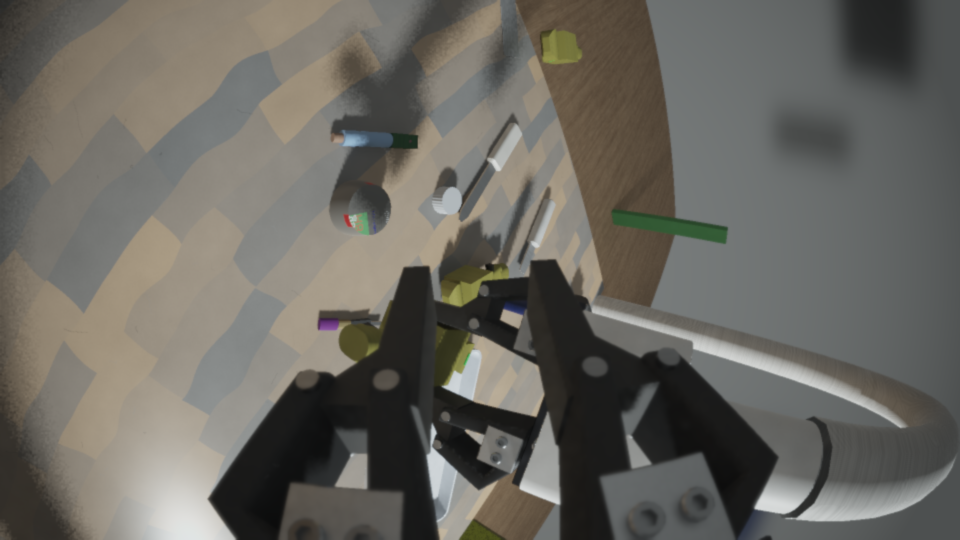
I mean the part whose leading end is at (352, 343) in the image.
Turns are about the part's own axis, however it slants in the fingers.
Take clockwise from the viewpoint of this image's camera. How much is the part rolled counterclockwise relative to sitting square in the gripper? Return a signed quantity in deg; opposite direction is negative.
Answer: -6
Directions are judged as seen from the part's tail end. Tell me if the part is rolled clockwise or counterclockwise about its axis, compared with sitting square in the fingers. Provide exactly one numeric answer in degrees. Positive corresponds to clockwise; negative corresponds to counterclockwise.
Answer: -6
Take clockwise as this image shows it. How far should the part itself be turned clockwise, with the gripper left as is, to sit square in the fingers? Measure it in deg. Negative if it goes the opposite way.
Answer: -6
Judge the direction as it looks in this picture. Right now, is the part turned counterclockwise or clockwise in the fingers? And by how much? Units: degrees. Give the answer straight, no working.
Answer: clockwise, 6°
